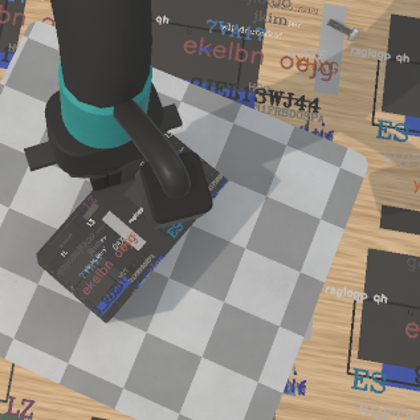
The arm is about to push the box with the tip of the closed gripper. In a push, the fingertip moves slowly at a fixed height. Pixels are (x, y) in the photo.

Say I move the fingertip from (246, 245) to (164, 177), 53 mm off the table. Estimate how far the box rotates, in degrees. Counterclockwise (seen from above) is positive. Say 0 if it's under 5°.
35
